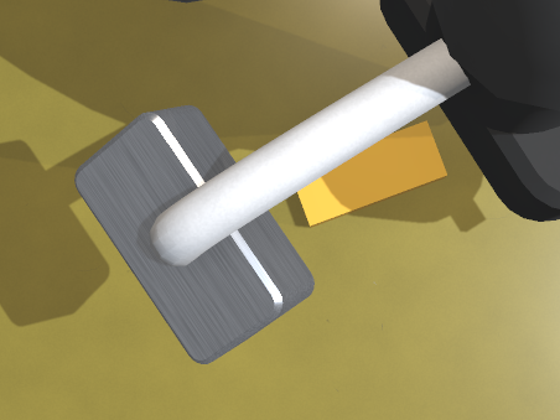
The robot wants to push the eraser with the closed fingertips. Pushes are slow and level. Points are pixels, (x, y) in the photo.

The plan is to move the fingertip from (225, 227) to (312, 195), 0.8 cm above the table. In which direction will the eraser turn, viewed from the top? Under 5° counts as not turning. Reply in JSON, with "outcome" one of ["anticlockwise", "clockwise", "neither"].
{"outcome": "neither"}
